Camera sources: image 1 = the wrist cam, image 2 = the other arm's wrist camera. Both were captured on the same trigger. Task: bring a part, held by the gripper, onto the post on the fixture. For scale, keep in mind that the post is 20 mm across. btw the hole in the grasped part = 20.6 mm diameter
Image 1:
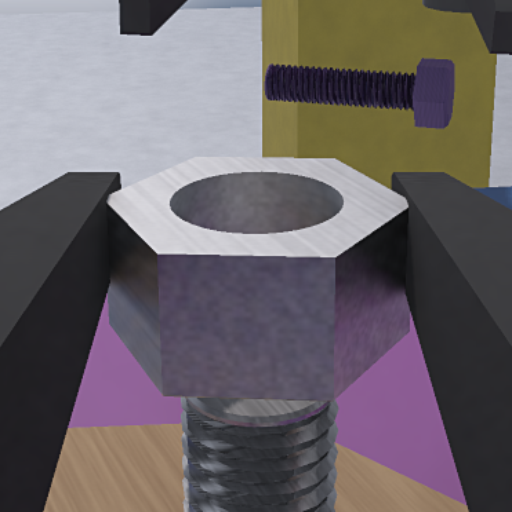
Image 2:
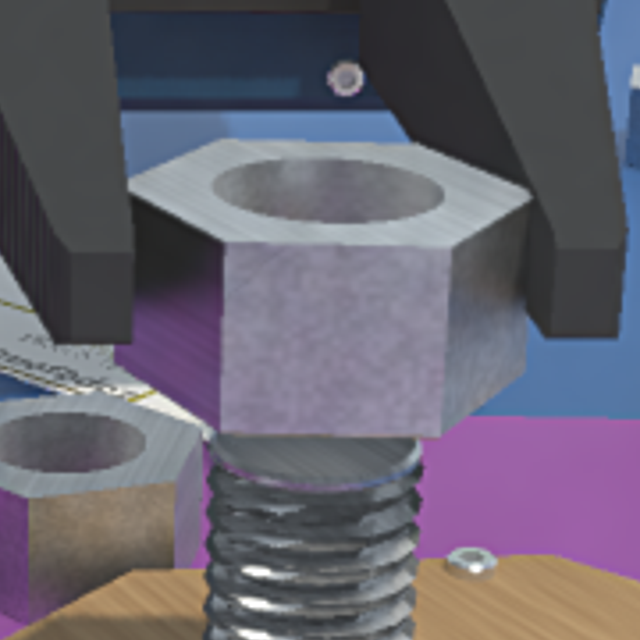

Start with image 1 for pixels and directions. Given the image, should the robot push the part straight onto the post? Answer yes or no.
Yes. It's lined up and straight, so guide it straight on.
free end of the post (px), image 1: (259, 375)
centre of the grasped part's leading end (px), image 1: (257, 329)
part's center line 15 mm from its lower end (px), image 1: (256, 216)
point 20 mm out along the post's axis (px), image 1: (258, 227)
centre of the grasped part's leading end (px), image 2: (320, 370)
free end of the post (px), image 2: (316, 437)
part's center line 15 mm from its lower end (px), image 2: (327, 211)
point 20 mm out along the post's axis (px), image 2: (325, 227)
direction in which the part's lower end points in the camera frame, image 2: [-0.04, 0.95, 0.32]
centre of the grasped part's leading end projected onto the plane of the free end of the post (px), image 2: (317, 437)
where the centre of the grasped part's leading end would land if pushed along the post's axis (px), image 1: (258, 376)
